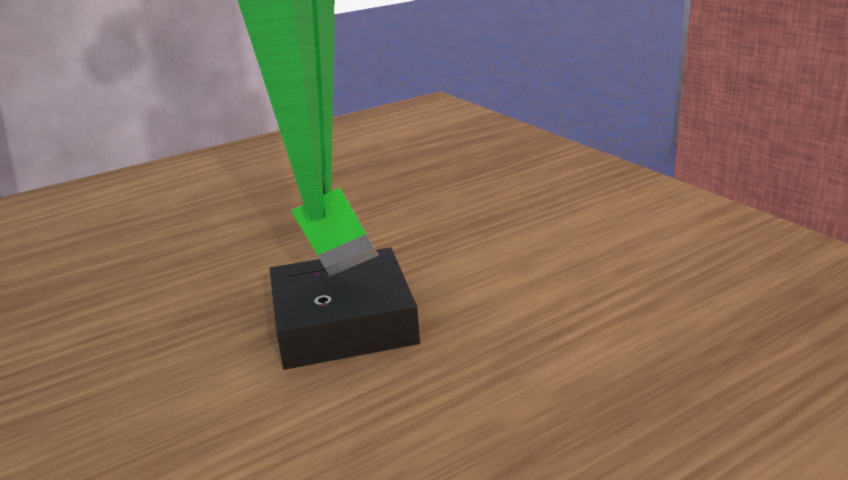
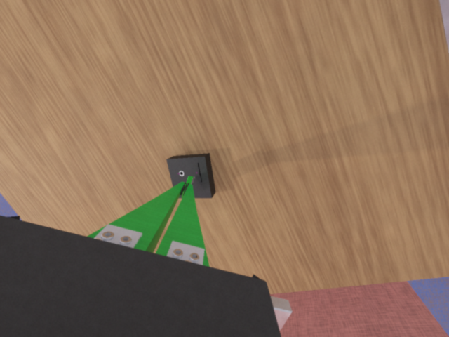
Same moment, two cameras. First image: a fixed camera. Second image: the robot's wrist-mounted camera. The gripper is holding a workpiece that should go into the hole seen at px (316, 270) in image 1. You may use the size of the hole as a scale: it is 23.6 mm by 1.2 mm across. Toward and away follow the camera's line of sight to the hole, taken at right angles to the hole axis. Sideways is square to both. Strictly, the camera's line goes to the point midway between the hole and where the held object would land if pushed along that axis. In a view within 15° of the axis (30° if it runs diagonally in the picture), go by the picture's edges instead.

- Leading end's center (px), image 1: (353, 265)
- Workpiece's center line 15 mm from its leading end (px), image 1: (335, 233)
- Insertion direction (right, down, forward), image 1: [0.06, 0.89, 0.45]
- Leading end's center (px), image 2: (191, 186)
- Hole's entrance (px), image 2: (199, 172)
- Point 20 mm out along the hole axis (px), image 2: (192, 178)
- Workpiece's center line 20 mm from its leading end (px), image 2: (187, 186)
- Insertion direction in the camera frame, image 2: [0.26, -0.34, 0.91]
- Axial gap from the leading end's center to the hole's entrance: 5.2 mm
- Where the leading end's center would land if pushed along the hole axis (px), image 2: (193, 184)
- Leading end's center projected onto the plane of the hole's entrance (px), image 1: (355, 277)

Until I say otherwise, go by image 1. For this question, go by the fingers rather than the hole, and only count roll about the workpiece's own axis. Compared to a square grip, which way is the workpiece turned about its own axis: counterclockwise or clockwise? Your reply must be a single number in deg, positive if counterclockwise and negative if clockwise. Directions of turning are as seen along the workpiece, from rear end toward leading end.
-2

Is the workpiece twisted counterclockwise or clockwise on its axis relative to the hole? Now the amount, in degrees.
23 degrees clockwise

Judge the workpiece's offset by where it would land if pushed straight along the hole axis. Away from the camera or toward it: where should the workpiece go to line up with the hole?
Away from it

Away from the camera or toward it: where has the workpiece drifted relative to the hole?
Toward it

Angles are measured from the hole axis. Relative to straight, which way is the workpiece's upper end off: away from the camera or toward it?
Its upper end is off away from the camera.

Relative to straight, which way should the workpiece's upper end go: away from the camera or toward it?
Its upper end should go toward the camera.
